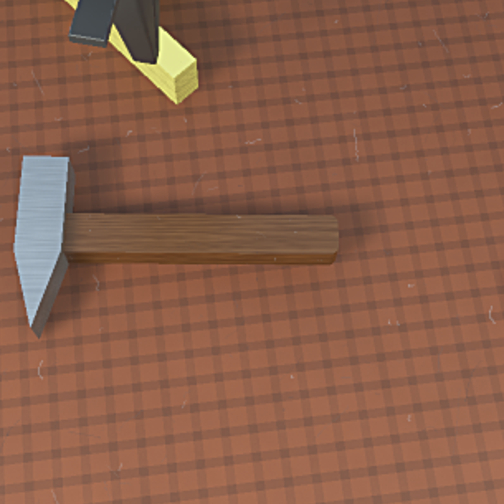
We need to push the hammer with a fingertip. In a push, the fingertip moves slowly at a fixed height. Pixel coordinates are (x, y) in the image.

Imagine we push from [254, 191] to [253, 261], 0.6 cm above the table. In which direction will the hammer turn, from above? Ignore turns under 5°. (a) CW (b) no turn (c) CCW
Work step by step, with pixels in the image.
In the image, it goes mostly down.
The center of mass is at [58, 231]. Projected to the push's height, it's at [60, 235].
The push's line passes right of the center of mass.
Pushing down, right of the center of mass, turns it clockwise.
Answer: a
